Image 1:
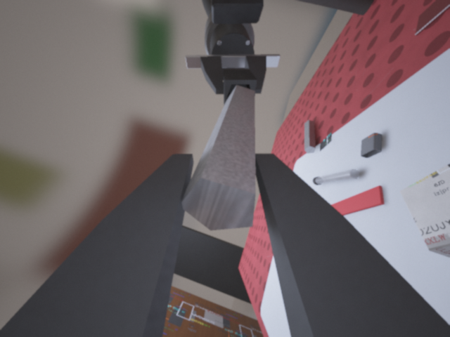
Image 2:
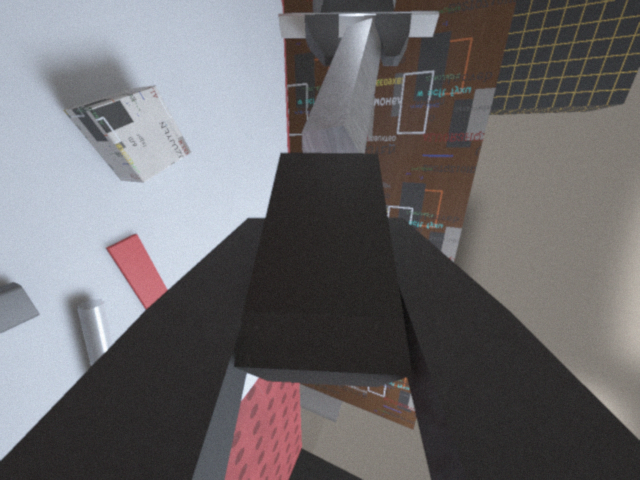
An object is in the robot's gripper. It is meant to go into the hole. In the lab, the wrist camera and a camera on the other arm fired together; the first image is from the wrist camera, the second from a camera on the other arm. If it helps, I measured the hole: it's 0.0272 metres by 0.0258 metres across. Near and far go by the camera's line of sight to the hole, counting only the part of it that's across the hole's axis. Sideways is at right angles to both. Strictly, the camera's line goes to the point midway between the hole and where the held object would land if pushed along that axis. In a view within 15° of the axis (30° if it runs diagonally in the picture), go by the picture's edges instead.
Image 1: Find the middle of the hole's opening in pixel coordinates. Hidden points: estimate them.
(239, 97)
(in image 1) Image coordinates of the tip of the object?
(241, 100)
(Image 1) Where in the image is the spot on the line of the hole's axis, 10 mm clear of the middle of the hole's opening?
(240, 100)
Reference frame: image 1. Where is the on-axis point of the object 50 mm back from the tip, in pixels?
(236, 123)
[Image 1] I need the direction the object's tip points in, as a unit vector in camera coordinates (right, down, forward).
[0.14, -0.61, 0.78]
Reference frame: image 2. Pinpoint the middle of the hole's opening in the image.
(328, 190)
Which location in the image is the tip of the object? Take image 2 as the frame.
(329, 154)
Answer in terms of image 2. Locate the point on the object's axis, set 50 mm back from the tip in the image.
(347, 93)
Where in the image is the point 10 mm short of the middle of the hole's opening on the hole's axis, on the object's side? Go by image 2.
(328, 171)
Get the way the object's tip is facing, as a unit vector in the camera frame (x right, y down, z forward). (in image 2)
[-0.20, 0.82, -0.54]
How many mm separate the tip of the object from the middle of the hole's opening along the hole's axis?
17.7 mm
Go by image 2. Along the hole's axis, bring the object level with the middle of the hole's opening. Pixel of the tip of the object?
(328, 185)
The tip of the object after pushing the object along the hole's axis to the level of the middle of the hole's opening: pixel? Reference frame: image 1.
(239, 95)
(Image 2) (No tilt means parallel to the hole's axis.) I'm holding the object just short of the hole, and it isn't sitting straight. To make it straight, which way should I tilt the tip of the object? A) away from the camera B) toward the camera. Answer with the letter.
B
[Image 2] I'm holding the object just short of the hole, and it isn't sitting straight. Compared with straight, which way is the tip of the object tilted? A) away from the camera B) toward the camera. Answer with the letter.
A
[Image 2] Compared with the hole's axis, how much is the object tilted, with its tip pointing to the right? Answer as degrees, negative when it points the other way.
-9
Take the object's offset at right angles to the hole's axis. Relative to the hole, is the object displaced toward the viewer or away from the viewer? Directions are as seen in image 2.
Toward the viewer
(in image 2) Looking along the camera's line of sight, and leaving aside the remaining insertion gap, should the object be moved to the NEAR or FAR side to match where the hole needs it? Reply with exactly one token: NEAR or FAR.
FAR
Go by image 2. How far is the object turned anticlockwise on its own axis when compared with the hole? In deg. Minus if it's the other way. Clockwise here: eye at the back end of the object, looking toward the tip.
-15
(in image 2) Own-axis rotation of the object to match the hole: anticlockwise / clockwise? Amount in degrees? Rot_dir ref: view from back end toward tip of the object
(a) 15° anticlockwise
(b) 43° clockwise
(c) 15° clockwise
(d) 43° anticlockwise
a
